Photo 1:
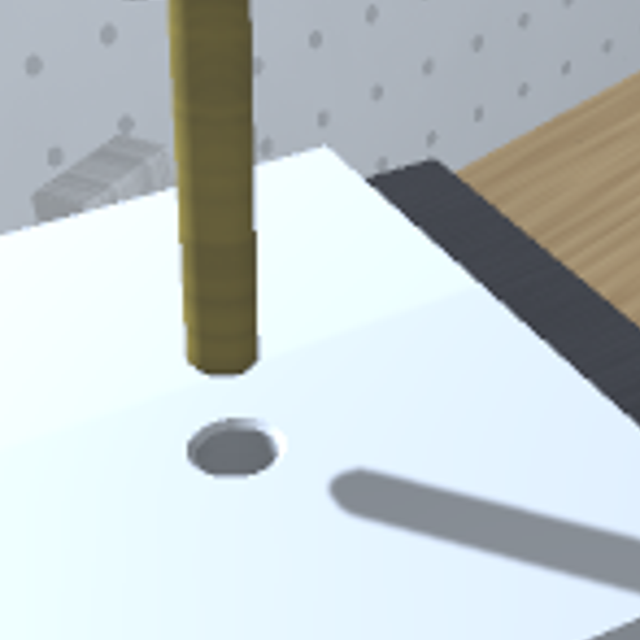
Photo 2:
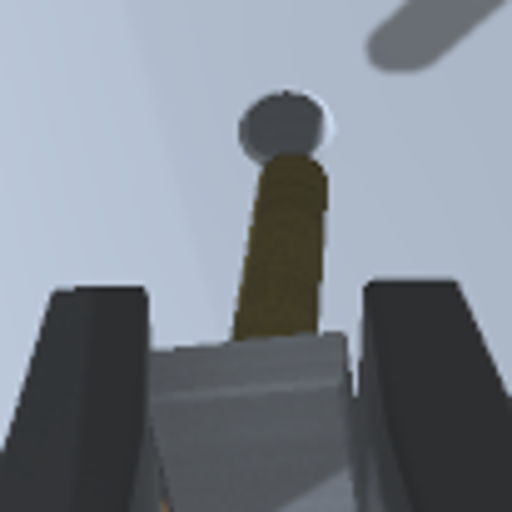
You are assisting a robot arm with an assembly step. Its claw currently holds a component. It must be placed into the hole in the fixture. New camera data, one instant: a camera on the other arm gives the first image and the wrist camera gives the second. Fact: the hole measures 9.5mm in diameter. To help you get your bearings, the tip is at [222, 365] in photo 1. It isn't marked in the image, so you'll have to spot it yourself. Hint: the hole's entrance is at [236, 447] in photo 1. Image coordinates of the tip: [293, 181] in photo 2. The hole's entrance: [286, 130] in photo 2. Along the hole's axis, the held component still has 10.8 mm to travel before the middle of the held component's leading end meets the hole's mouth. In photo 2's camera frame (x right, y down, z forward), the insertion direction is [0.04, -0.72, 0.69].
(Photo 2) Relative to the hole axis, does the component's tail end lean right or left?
Left
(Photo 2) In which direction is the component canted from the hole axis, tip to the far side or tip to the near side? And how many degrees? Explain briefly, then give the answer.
If it were straight, the component would be seen about 33° from end-on
It's seen about 25° from end-on
Its tail end leans 33 - 25 = 8° to the near side, so its tip points to the far side
Answer: Far side, 8°
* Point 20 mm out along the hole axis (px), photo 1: [209, 288]
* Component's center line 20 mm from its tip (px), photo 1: [215, 176]
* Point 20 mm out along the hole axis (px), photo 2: [299, 229]
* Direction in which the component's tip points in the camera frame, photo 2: [0.17, -0.61, 0.77]
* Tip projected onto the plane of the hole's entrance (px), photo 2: [286, 131]
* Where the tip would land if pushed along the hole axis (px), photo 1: [236, 447]
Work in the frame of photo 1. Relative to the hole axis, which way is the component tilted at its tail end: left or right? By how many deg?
Right, 7°
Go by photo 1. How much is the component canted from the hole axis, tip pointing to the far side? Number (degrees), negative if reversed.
-8
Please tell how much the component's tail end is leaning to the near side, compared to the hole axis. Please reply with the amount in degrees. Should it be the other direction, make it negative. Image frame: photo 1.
-8
